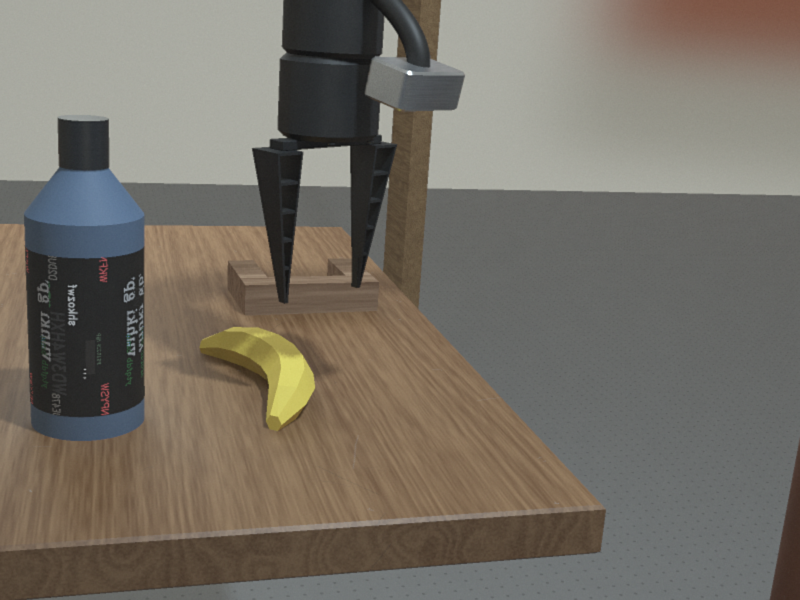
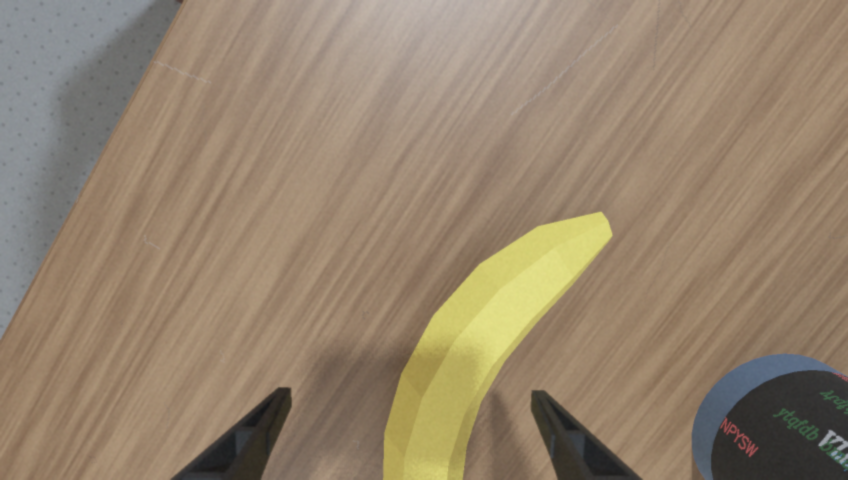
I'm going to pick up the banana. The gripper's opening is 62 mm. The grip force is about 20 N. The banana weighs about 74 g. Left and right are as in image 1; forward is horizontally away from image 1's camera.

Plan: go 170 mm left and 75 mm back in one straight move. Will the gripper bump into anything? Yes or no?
Yes
